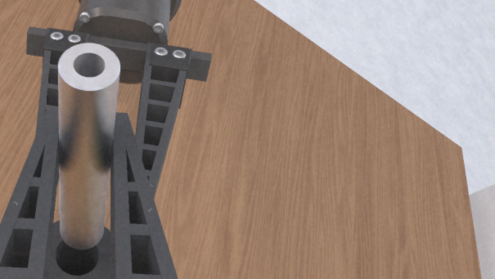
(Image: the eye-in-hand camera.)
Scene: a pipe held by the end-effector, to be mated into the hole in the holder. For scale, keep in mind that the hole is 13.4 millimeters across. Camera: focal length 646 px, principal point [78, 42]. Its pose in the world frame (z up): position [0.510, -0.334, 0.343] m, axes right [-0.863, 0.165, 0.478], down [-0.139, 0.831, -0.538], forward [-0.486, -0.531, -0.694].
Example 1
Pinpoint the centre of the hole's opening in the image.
[77, 254]

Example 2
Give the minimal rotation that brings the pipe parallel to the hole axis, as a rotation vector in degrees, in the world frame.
[4, -1, -2]

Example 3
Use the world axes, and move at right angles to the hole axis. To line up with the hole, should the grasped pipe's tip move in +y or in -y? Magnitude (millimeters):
2.9 mm +y

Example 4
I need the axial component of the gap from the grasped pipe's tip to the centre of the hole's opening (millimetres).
9.7

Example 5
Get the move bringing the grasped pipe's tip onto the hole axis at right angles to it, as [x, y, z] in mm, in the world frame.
[1.9, 2.9, -0.1]

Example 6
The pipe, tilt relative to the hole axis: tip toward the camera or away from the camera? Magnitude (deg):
4° away

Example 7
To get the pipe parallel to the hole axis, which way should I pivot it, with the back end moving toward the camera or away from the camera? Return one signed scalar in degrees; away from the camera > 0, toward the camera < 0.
4

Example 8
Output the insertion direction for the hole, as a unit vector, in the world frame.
[-0.42, 0.23, -0.88]

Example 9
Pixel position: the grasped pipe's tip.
[81, 228]

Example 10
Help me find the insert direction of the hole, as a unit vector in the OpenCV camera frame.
[-0.02, 0.72, 0.69]

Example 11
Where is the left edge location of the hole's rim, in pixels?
[55, 253]

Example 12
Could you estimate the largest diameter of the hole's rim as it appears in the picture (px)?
44

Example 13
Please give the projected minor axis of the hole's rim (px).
40

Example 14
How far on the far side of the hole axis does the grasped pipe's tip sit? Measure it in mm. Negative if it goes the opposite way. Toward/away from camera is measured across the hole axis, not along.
3.3

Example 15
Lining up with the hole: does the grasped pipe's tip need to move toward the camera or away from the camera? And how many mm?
3.3 mm toward

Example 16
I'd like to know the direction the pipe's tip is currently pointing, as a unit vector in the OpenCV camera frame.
[-0.02, 0.67, 0.74]

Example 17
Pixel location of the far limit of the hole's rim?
[78, 234]

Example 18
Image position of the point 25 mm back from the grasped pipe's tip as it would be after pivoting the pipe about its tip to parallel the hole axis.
[83, 180]

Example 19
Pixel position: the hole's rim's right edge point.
[99, 255]

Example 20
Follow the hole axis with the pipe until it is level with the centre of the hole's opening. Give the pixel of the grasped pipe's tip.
[81, 245]

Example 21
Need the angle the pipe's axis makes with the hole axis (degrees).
4
